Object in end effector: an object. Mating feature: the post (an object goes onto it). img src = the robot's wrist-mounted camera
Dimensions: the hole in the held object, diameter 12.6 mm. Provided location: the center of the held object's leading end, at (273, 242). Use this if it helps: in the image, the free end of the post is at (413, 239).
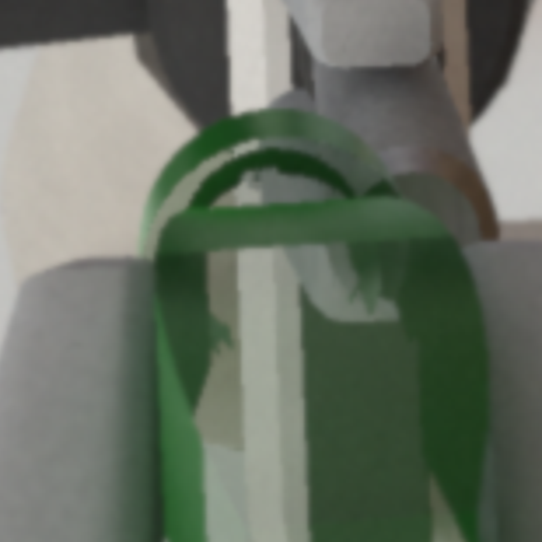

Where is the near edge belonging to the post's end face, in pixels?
(406, 172)
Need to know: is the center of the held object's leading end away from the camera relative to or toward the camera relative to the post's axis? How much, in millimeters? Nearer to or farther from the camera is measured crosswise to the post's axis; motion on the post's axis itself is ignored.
Toward, 1.2 mm
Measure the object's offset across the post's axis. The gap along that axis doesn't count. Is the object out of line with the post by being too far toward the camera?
Yes
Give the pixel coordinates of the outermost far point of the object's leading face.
(287, 375)
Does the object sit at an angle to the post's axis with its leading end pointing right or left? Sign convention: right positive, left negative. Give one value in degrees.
-4
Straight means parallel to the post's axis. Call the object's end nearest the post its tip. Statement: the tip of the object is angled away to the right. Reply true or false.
false
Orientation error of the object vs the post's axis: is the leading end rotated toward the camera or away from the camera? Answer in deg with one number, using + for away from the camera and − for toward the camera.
0
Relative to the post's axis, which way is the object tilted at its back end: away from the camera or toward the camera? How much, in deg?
0°
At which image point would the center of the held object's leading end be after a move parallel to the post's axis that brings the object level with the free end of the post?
(274, 236)
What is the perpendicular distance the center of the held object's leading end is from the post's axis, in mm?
9.4 mm
